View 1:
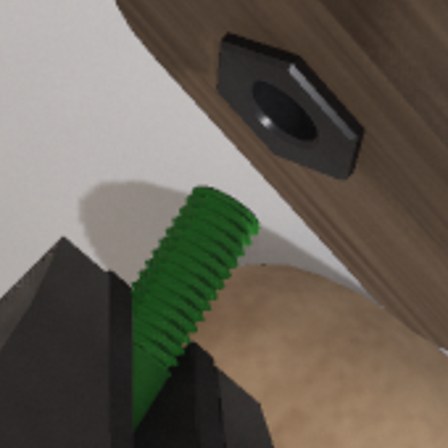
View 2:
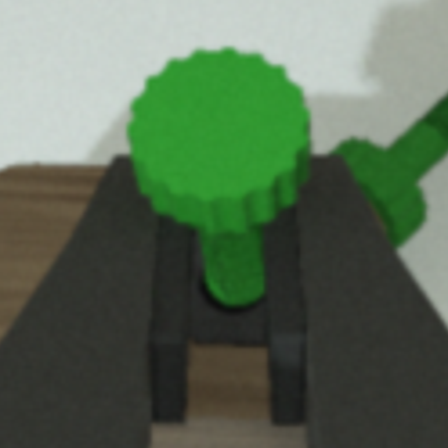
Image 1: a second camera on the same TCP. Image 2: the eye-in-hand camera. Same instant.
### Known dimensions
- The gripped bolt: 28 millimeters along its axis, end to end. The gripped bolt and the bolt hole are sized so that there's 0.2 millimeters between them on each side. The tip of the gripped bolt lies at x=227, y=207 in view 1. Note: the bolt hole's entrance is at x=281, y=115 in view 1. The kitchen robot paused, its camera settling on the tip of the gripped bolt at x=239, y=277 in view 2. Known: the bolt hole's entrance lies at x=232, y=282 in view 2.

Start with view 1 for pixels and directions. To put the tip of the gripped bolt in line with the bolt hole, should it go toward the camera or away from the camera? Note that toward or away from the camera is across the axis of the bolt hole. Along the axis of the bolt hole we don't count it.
away
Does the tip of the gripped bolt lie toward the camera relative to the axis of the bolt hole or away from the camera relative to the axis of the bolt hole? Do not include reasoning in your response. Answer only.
toward
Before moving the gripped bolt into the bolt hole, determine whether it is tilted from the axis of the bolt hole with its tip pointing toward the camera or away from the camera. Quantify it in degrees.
toward, 2.5°
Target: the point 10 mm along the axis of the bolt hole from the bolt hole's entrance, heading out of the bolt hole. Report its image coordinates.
x=199, y=206
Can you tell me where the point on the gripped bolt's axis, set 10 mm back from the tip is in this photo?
x=156, y=319
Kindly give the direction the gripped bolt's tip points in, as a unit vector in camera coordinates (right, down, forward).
[0.53, -0.82, 0.20]
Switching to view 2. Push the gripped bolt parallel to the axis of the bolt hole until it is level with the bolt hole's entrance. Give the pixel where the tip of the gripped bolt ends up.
x=228, y=321
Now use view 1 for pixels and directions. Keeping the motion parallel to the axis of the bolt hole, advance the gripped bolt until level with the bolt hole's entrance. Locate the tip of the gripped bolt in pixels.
x=311, y=112
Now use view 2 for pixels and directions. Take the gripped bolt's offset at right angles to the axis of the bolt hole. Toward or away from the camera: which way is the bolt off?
Toward the camera
